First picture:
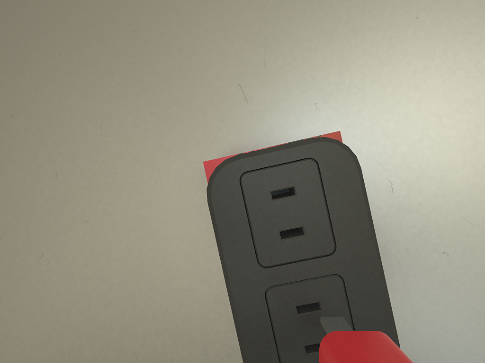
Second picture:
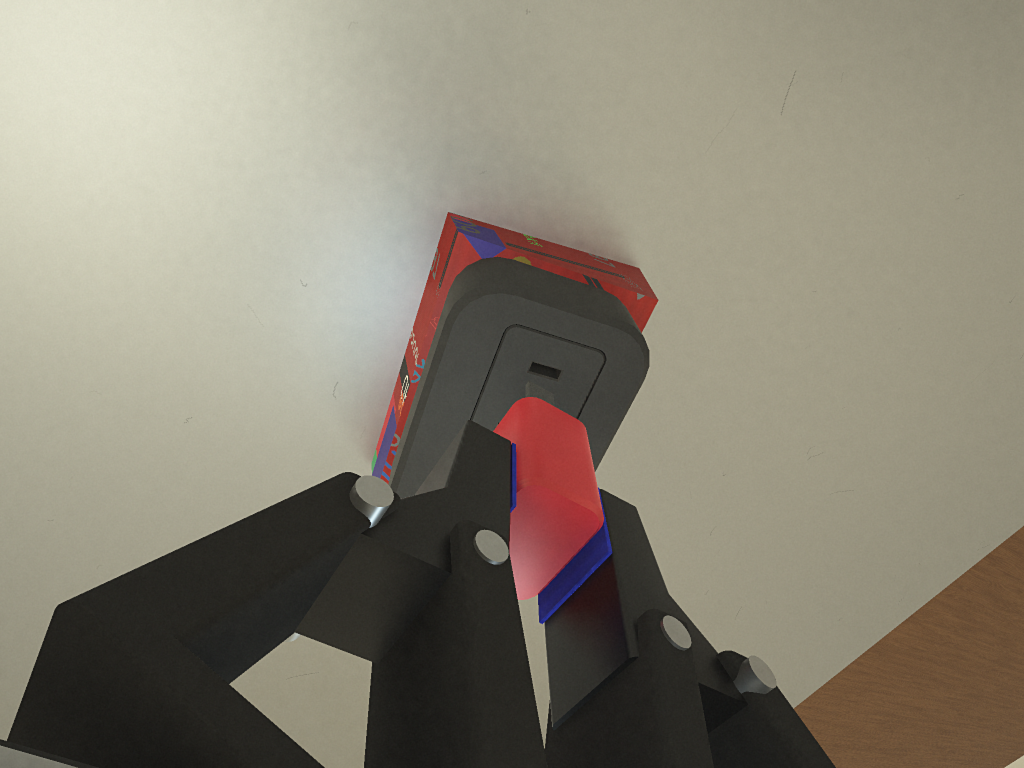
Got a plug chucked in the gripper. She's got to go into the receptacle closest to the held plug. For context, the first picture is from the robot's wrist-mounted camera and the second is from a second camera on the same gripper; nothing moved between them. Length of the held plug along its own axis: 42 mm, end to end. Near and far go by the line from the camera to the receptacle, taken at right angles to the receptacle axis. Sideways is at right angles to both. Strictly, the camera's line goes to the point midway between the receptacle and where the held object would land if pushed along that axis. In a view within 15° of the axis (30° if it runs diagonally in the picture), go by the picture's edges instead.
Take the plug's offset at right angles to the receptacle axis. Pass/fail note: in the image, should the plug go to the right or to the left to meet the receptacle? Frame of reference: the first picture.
To the left
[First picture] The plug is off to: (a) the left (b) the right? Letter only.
b
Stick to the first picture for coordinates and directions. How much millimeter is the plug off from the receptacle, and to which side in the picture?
3.6 mm to the right
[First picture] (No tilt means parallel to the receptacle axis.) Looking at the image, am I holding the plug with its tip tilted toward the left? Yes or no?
Yes
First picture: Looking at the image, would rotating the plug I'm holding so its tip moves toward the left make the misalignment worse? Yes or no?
Yes
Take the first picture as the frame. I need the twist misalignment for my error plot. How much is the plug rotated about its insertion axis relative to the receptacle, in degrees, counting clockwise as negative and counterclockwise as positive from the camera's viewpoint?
-12°
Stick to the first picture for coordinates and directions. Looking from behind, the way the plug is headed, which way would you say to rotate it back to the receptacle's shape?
Counterclockwise.
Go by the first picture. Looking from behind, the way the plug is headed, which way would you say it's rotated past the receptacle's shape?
Clockwise.
